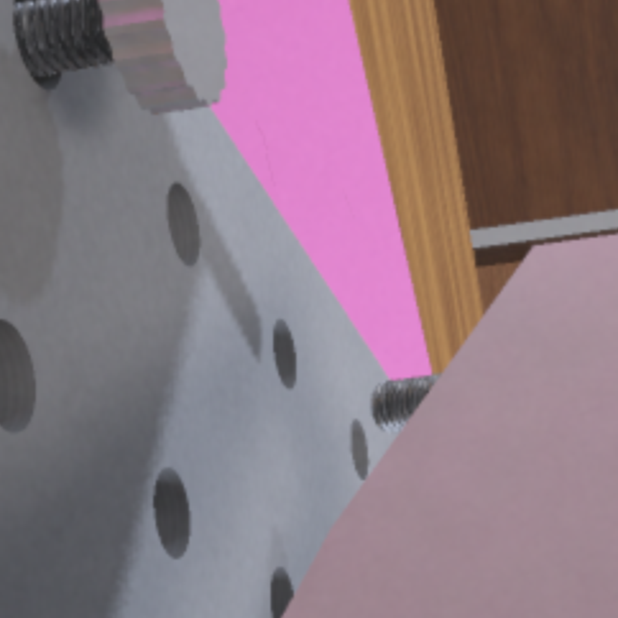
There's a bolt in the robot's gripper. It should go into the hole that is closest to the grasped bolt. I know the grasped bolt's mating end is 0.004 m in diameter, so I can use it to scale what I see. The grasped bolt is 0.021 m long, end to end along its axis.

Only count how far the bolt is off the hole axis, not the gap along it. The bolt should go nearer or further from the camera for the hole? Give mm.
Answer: Further, 2.6 mm.
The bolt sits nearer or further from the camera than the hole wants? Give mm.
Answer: Nearer, 2.6 mm.
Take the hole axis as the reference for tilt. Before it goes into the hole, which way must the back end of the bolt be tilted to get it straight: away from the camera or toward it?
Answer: The back end must be tilted 27° away from the camera.
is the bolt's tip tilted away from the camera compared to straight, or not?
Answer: yes
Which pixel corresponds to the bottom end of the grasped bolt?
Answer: (386, 407)
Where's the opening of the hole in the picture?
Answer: (285, 354)
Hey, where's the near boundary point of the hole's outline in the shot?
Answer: (274, 354)
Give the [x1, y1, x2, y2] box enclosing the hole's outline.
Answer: [273, 318, 296, 389]
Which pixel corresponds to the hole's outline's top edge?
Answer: (280, 318)
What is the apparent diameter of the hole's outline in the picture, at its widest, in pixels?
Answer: 72 px
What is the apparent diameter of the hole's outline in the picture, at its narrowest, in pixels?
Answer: 21 px
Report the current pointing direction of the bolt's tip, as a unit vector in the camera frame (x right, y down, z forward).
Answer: [-0.85, 0.10, 0.52]
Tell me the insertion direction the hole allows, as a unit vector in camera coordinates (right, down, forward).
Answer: [-0.99, 0.13, 0.08]
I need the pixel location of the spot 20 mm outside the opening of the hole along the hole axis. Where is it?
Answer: (543, 319)
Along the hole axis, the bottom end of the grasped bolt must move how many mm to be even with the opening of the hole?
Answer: 7.9 mm
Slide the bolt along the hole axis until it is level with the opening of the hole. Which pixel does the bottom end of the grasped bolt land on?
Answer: (283, 420)
